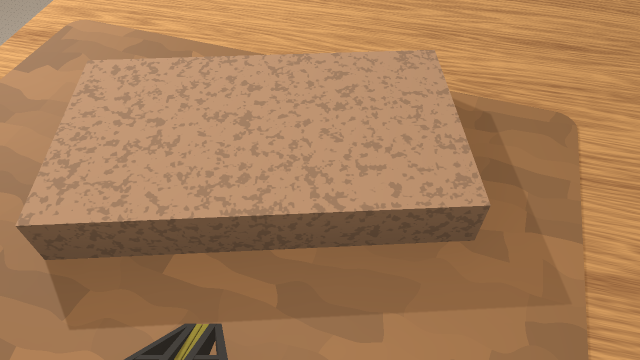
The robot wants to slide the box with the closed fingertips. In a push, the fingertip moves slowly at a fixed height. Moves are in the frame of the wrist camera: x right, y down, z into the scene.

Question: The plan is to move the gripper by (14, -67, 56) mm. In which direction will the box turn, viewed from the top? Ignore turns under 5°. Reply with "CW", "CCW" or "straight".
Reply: straight
